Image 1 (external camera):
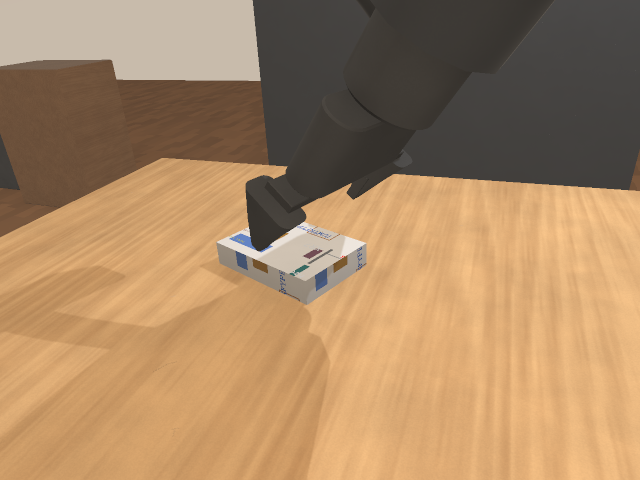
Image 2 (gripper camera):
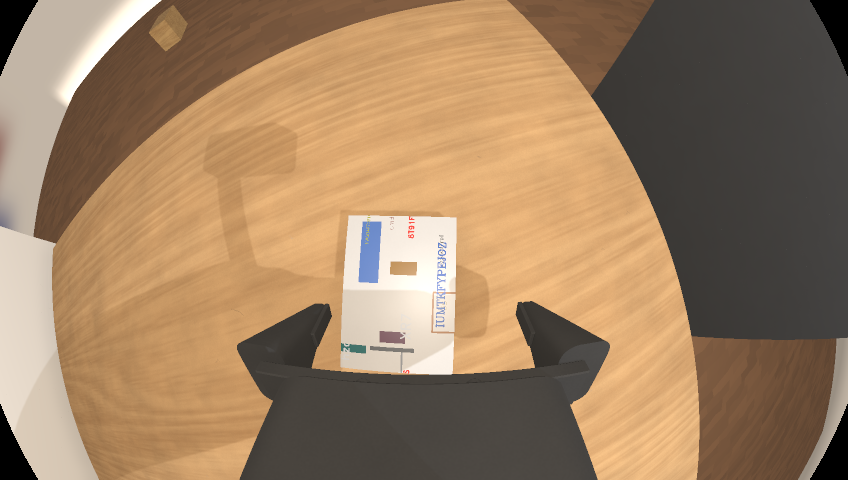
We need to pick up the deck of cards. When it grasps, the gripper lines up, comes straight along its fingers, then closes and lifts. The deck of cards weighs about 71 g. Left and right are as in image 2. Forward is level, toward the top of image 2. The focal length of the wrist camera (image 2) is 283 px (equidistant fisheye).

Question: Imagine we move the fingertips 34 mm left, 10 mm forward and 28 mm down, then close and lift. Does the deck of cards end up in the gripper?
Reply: No

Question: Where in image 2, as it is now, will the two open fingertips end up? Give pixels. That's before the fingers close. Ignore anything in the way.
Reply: (296, 289) and (444, 290)

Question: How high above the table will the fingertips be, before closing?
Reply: 5 mm

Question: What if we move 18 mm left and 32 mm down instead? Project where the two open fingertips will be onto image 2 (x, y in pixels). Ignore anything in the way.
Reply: (322, 306) and (471, 307)

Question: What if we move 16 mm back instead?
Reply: (330, 342) and (516, 341)
